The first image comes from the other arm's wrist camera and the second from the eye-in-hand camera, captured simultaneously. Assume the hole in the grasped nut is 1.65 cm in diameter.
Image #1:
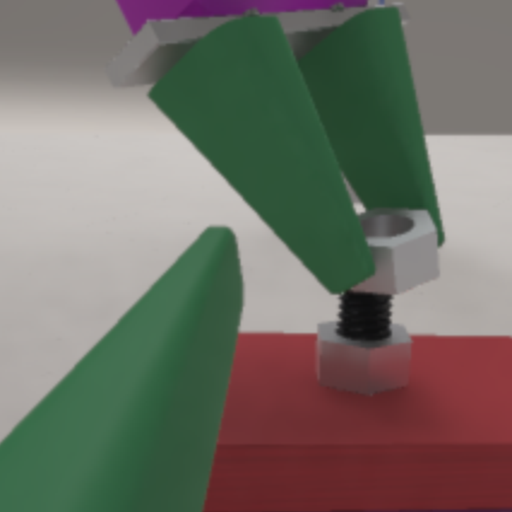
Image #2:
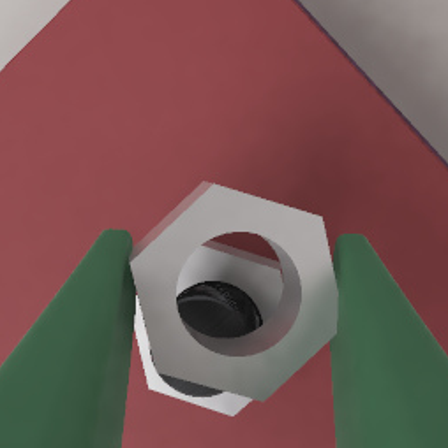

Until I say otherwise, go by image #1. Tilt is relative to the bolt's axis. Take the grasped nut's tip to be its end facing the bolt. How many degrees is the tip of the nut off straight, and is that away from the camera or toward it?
10.3°, away from the camera

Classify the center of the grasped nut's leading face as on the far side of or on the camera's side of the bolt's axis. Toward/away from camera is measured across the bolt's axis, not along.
Camera's side

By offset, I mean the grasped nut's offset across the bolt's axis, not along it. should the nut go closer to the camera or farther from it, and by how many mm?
farther from the camera, 9 mm

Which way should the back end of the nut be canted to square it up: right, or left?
It should be canted right.

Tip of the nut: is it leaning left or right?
Right.
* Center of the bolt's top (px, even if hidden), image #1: (367, 275)
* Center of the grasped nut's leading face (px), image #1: (388, 272)
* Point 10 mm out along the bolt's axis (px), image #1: (369, 240)
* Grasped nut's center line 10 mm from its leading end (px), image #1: (385, 238)
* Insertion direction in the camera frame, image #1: [-0.07, 0.96, 0.27]
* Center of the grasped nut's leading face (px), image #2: (226, 282)
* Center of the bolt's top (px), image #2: (199, 347)
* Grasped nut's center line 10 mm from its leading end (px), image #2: (235, 291)
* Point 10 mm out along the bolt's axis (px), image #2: (190, 359)
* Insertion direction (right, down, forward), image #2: [0.12, -0.12, 0.98]
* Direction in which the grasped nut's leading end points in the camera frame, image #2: [-0.11, -0.14, 0.98]
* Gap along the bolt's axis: 3 mm
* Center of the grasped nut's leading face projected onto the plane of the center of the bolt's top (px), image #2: (228, 279)
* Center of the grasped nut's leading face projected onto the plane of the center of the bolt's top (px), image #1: (387, 284)
